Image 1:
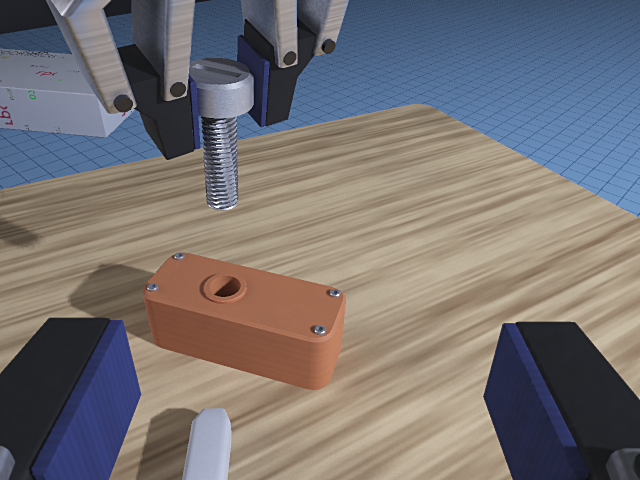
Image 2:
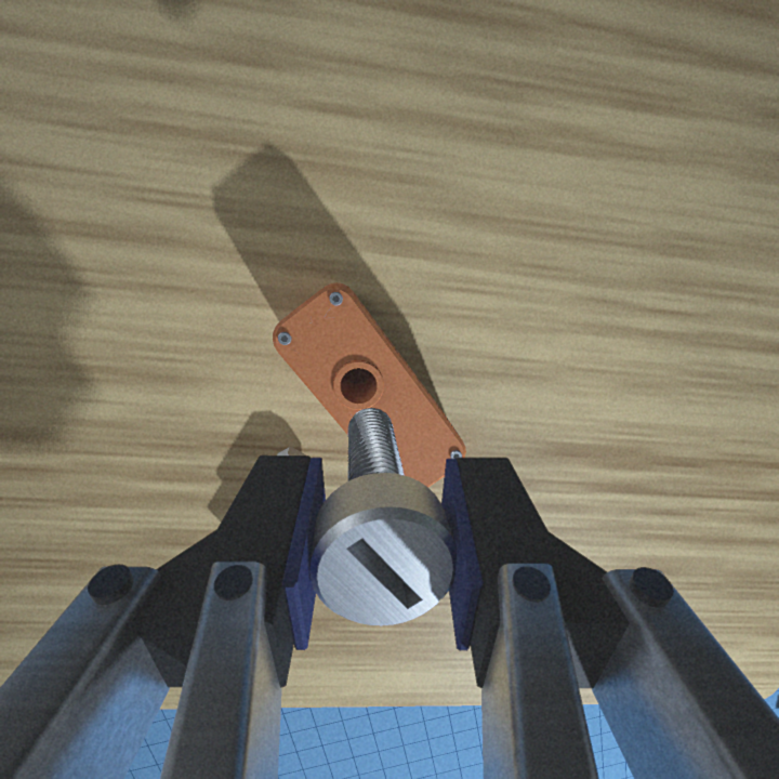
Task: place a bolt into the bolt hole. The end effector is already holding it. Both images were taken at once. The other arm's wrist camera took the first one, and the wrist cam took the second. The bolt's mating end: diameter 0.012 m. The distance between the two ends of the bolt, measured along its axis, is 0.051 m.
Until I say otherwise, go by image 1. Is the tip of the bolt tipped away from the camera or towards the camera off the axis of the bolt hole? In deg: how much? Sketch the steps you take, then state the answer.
If it were straight, the bolt would be seen about 58° from end-on
It's seen about 53° from end-on
Its back end leans 58 - 53 = 5° towards the camera, so its tip points away from the camera
Answer: 5° away
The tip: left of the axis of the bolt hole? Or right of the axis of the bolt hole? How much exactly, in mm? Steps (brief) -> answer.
Tip at (222, 201), bolt hole at (225, 286)
Gap along the axis ≈ 41.7 mm
Pushed straight in, it lands at (229, 284)
Its miss has a component of 4.7 px right
Scale that way ≈ 2.39 px/mm
Offset = 4.7 / 2.39 = 2.0 mm
Answer: 2.0 mm right
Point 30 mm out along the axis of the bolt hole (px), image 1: (219, 228)
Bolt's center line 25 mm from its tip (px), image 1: (220, 144)
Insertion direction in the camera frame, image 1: [-0.04, 0.80, 0.60]
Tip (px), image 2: (370, 427)
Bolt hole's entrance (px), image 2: (358, 386)
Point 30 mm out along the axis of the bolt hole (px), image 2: (361, 413)
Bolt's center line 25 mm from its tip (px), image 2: (376, 479)
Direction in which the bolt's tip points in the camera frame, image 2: [-0.09, -0.35, 0.93]
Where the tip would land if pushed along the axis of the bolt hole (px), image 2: (364, 386)
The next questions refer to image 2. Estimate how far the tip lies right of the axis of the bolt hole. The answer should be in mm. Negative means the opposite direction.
+2.1
